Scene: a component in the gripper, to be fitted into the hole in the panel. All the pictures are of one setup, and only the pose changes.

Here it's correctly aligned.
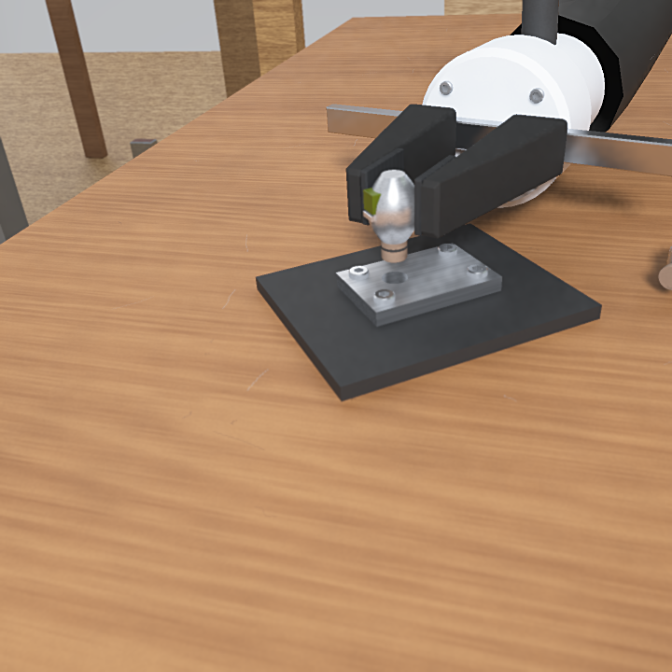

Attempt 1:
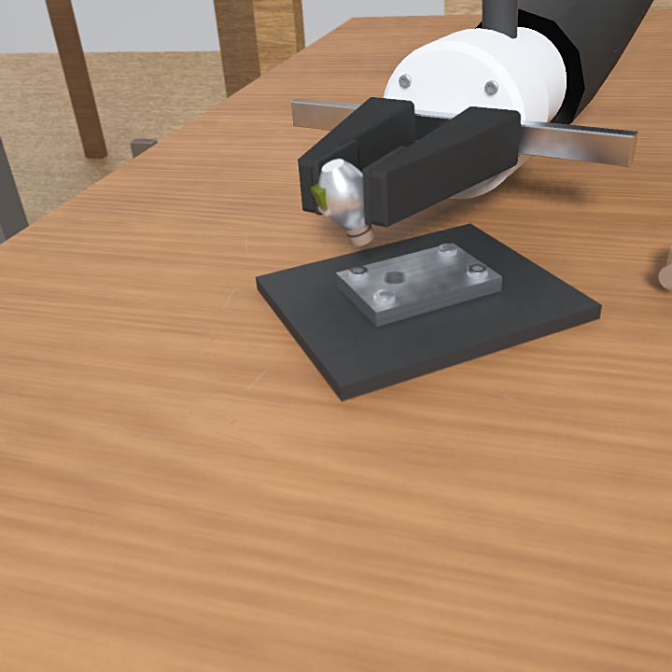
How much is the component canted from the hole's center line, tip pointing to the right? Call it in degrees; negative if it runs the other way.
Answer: 17
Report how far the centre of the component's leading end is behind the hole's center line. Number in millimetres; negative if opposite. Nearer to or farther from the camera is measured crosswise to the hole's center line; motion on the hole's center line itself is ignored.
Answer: 7
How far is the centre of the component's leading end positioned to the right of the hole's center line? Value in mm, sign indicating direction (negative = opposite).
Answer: -10
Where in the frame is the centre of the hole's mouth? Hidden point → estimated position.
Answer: x=394, y=277
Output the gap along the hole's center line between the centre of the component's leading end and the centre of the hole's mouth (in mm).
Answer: 10 mm

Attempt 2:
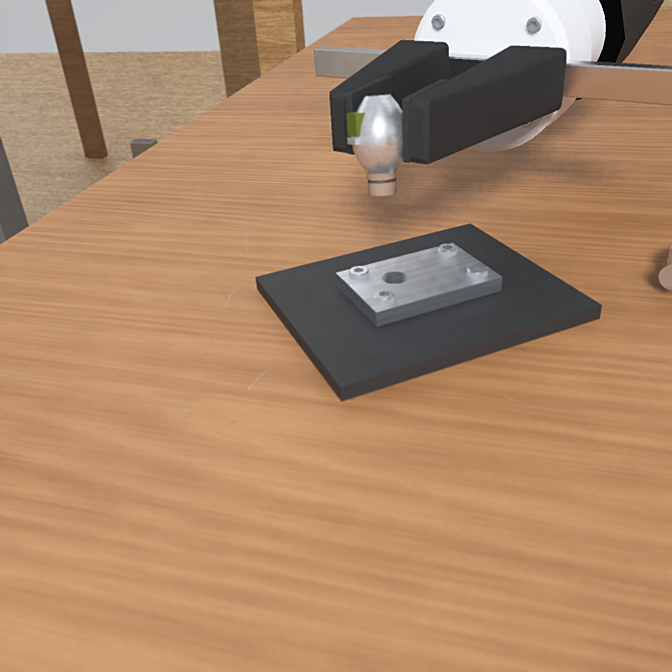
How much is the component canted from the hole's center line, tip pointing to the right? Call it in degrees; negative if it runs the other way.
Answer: 1
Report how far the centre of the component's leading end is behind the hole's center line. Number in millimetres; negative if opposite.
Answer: -5
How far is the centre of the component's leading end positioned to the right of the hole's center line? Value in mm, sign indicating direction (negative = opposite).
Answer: -3
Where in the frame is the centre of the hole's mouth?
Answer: x=394, y=277
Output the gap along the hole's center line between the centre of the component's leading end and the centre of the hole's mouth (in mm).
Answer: 30 mm

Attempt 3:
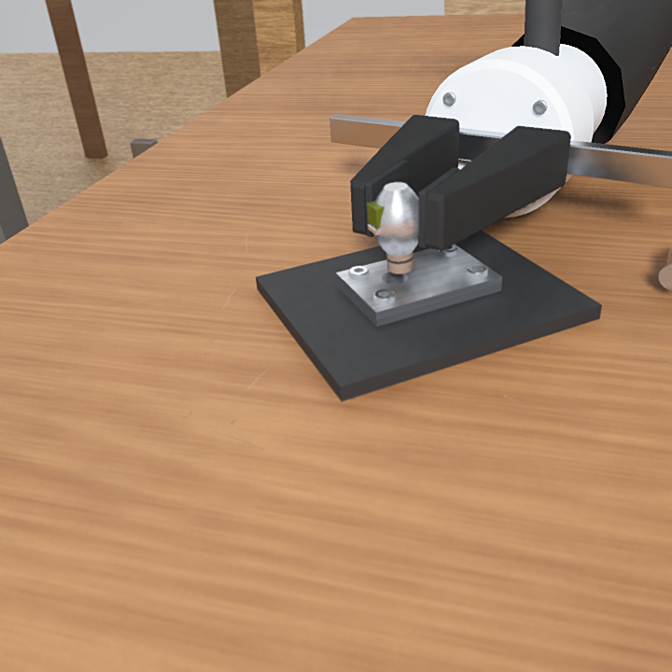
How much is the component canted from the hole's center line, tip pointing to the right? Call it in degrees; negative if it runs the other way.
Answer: 2
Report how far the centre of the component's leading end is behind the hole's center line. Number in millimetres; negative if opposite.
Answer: -1
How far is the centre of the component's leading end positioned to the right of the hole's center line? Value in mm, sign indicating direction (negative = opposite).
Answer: 2
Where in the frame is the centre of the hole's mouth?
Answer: x=394, y=277
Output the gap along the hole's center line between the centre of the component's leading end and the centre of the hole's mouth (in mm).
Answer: 4 mm

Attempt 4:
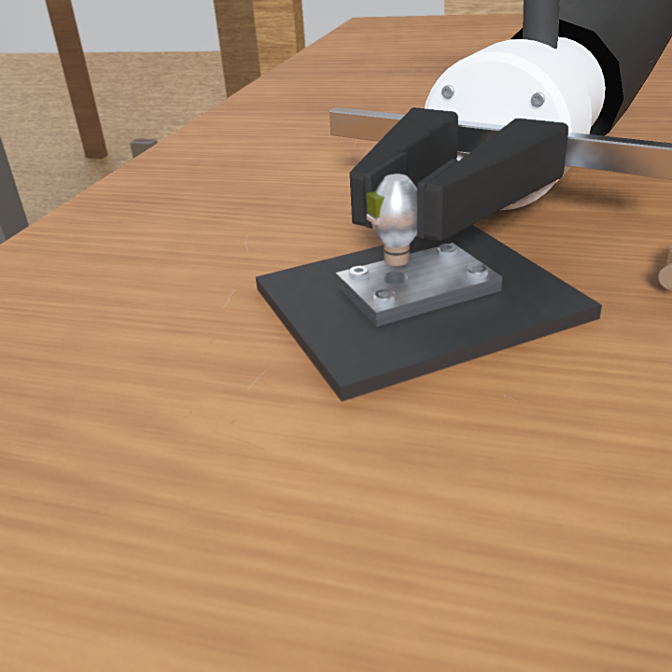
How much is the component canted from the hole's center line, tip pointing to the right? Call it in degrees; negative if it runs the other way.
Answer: 0
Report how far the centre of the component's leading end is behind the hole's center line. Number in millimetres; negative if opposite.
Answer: 1
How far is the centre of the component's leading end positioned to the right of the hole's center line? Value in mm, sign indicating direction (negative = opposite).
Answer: 1
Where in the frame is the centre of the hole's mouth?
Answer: x=394, y=277
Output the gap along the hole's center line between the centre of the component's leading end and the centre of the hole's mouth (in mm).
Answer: 5 mm

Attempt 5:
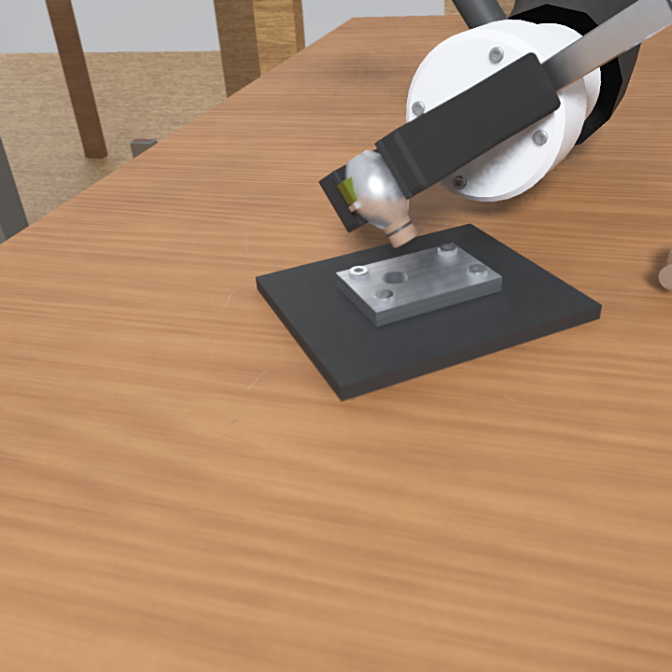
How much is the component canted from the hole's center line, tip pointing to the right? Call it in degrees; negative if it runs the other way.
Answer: 29
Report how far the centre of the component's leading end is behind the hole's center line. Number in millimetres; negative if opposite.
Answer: -18
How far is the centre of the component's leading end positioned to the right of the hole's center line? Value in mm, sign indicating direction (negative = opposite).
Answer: 4
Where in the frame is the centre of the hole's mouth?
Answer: x=394, y=277
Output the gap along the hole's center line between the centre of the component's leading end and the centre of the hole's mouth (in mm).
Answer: 21 mm
